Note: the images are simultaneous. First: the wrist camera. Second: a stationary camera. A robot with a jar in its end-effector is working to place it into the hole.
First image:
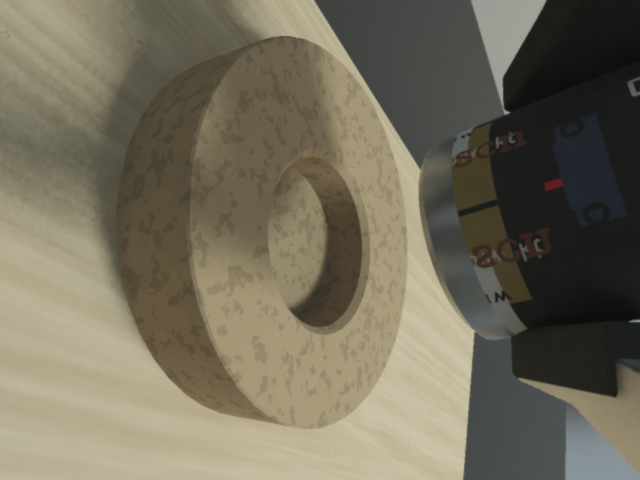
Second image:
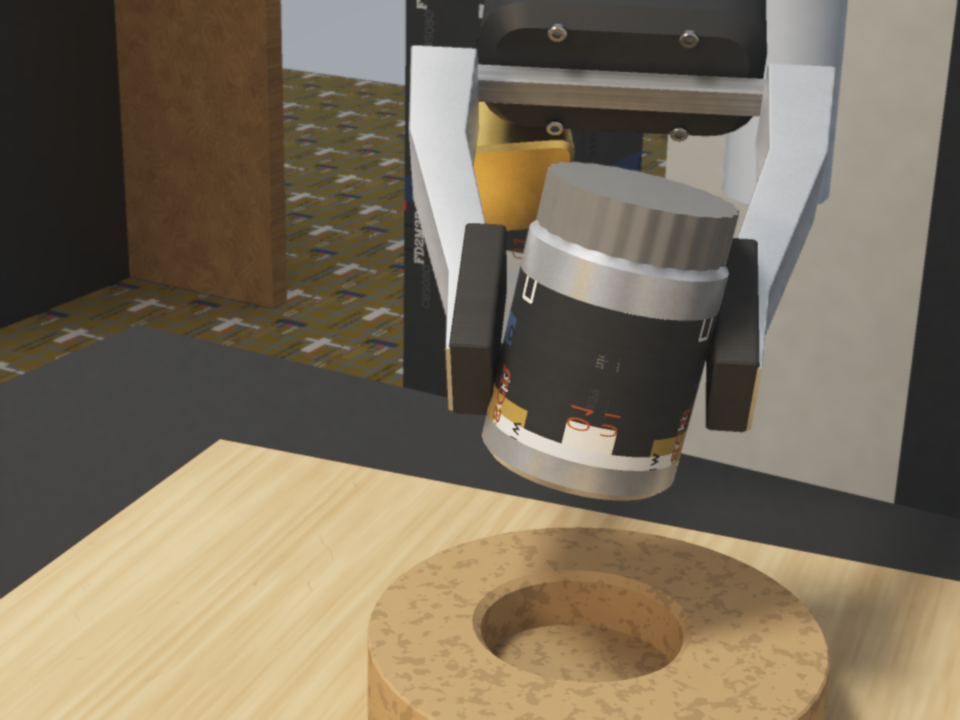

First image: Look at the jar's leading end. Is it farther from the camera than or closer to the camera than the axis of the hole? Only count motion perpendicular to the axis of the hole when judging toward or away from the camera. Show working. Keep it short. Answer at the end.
The first image: leading end at [462, 240], hole at [327, 240]
The second image: leading end at [575, 462], hole at [581, 622]
Let g be the gap along the axis, d the offset away from the first image's camera, and s the offset downward in the first image
s ≈ 2.3 mm
In the first image it looks 31.1 mm out along the axis: 0.84 g + 0.54 d - 0.01 s = 31.1
In the second image it looks 37.1 mm out along the axis: 0.87 g - 0.49 d - 0.11 s = 37.1
Solving: g = 40.2 mm, d = -4.9 mm
Answer: Closer
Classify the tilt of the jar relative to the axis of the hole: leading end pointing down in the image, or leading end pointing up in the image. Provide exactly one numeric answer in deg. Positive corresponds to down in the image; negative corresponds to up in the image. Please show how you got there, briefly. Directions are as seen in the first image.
Leading end at [462, 240]
30 mm back along its center line: [608, 201]
If it were straight, that would be at [614, 230]
The difference has a component of 29.8 px up in the image
At about 5.09 px/mm, that's 29.8 / 5.09 = 5.9 mm
Its rear end leans asin(5.9 / 30) = 11° that way, so its leading end points down in the image
Answer: 11
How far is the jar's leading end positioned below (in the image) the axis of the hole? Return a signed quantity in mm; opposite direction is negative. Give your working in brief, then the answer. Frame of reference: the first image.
Leading end at [462, 240], hole at [327, 240]
Gap along the axis ≈ 40.2 mm
Pushed straight in, it lands at [317, 249]
Its miss has a component of 8.0 px down in the image
Scale that way ≈ 3.55 px/mm
Offset = 8.0 / 3.55 = 2.3 mm
Answer: 2.3
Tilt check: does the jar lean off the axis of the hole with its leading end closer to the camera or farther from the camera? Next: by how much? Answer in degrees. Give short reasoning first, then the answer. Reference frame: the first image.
If it were straight, the jar would be seen about 73° from end-on
It's seen about 71° from end-on
Its rear end leans 73 - 71 = 2° closer to the camera, so its leading end points farther from the camera
Answer: 2° farther
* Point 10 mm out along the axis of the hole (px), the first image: [357, 238]
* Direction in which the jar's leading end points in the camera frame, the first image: [-0.78, 0.26, 0.57]
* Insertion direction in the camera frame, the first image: [-0.83, 0.06, 0.55]
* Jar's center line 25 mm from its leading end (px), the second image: [600, 363]
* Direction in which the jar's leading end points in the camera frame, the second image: [-0.21, 0.93, 0.29]
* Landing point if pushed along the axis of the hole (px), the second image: [568, 612]
